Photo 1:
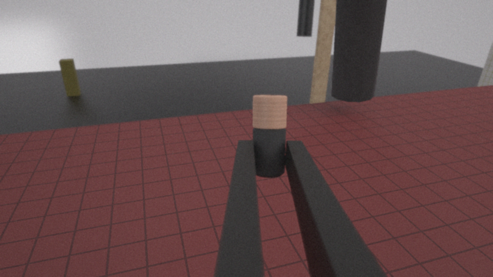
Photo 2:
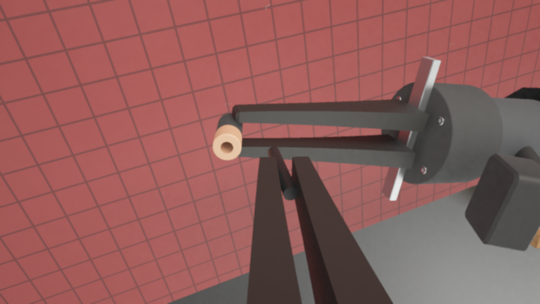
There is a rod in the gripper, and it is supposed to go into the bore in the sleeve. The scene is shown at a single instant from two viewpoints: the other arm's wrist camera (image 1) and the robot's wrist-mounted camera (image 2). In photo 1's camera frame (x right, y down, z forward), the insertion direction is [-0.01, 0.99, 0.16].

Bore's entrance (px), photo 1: [270, 95]
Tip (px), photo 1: [304, 36]
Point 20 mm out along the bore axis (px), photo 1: [270, 48]
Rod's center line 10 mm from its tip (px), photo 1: [306, 6]
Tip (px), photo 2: [273, 152]
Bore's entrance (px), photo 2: [226, 147]
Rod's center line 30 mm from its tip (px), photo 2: [286, 184]
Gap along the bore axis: 22 mm
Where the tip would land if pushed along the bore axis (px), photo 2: [271, 134]
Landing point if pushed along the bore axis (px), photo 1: [301, 98]

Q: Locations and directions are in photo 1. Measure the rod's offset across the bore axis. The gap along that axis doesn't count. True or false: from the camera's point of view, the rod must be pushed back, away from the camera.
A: True

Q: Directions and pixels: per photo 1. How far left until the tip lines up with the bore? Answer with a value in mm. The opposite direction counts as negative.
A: 13

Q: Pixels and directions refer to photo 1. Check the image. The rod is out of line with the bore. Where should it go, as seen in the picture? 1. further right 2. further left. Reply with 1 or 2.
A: 2

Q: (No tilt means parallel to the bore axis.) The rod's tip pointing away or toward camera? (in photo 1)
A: away

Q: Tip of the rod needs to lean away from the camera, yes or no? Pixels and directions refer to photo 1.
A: No
